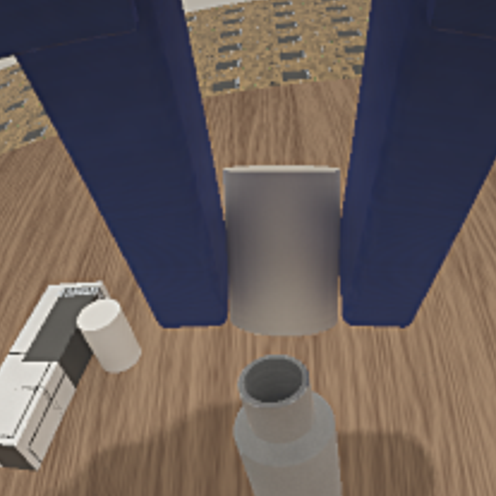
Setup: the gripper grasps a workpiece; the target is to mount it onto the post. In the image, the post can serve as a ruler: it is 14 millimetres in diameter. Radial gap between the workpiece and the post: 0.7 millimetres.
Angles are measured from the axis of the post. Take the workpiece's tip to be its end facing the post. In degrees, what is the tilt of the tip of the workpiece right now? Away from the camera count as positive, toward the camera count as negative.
-24°

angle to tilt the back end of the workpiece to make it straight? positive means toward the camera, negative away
+24°

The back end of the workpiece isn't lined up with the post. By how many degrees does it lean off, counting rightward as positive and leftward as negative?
+11°

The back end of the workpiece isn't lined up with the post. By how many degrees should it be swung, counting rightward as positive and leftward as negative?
-11°

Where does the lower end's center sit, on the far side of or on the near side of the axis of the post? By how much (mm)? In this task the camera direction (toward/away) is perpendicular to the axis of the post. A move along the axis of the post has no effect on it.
Far side, 3.0 mm
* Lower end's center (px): (284, 319)
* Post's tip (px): (273, 379)
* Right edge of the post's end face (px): (308, 372)
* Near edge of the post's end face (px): (278, 407)
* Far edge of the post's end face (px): (268, 354)
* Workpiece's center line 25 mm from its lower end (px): (281, 182)
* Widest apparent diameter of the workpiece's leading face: 107 px
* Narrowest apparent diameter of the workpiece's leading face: 33 px
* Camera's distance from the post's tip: 11.5 cm
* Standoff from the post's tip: 12.2 mm
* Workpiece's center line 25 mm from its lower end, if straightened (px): (259, 205)
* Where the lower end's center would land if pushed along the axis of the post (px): (292, 363)
